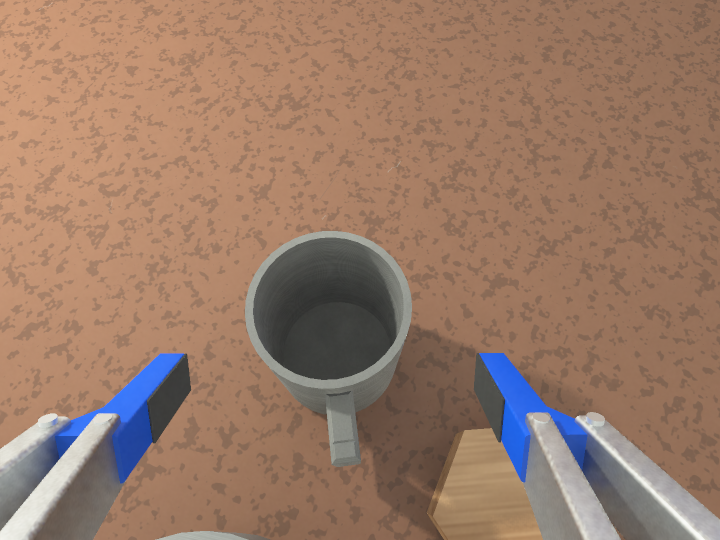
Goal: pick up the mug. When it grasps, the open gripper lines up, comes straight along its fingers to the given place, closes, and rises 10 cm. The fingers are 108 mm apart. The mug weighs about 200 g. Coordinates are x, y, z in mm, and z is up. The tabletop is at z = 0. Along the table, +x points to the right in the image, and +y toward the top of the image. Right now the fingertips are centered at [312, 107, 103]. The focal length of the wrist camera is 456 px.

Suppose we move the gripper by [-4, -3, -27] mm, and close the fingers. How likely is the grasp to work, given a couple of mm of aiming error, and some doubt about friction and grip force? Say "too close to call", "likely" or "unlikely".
likely

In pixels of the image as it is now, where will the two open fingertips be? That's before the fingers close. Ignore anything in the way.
[201, 392] and [452, 391]

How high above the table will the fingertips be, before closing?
76 mm
